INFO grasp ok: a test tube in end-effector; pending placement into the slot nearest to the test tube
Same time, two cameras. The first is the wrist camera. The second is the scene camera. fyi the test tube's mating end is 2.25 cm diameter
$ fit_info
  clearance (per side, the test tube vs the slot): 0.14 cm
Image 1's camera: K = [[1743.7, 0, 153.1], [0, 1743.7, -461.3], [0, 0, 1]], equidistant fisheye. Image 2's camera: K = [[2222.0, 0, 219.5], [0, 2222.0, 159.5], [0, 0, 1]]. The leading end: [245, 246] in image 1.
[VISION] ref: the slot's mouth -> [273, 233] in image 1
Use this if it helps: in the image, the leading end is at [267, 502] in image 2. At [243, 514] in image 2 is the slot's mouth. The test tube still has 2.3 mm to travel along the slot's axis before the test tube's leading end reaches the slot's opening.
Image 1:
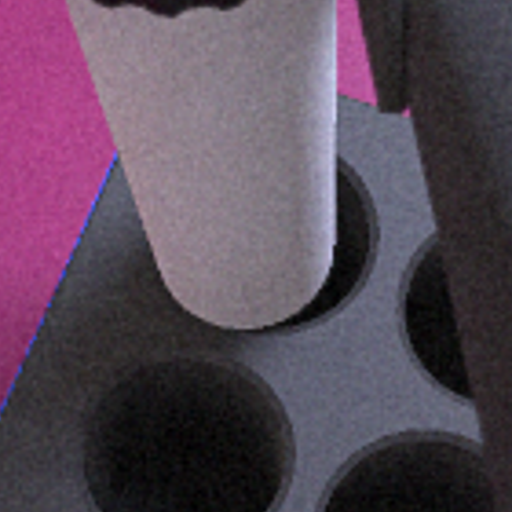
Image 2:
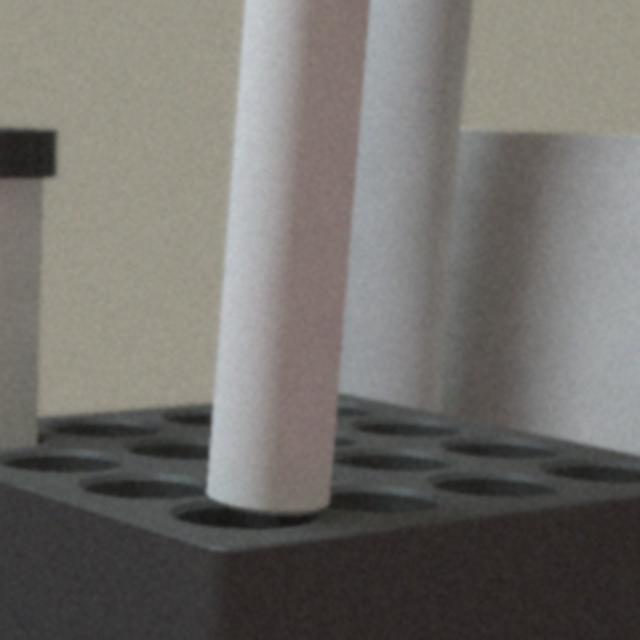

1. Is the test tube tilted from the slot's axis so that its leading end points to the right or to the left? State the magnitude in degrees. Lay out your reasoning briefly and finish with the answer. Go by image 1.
Leading end at [245, 246]
50 mm back along its center line: [224, 120]
If it were straight, that would be at [252, 117]
The difference has a component of 27.8 px to the left
At about 9.84 px/mm, that's 27.8 / 9.84 = 2.8 mm
Its back end leans asin(2.8 / 50) = 3° that way, so its leading end points to the right
Final answer: right, 3 degrees
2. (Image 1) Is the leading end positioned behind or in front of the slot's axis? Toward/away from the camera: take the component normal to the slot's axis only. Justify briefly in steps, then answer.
Image 1: leading end at [245, 246], slot at [273, 233]
Image 2: leading end at [267, 502], slot at [243, 514]
Let g be the gap along the axis, d the offset away from image 1's camera, and s the offset to the right in image 1
s ≈ -3.4 mm
In image 1 it looks -2.1 mm out along the axis: 0.27 g + 0.96 d + 0.03 s = -2.1
In image 2 it looks 2.3 mm out along the axis: 0.98 g - 0.16 d + 0.12 s = 2.3
Solving: g = 2.3 mm, d = -2.7 mm
Final answer: in front
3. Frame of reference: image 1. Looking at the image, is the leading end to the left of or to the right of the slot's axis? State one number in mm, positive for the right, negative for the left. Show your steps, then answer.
Leading end at [245, 246], slot at [273, 233]
Gap along the axis ≈ 2.3 mm
Pushed straight in, it lands at [244, 251]
Its miss has a component of 26.6 px to the left
Scale that way ≈ 7.76 px/mm
Offset = 26.6 / 7.76 = 3.4 mm
Final answer: -3.4
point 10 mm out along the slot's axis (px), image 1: [275, 211]
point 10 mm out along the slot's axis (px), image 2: [244, 460]
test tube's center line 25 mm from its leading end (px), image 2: [278, 367]
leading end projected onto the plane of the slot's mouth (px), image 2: [267, 514]
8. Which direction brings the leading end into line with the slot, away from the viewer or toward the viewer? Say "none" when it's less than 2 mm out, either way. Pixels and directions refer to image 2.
none
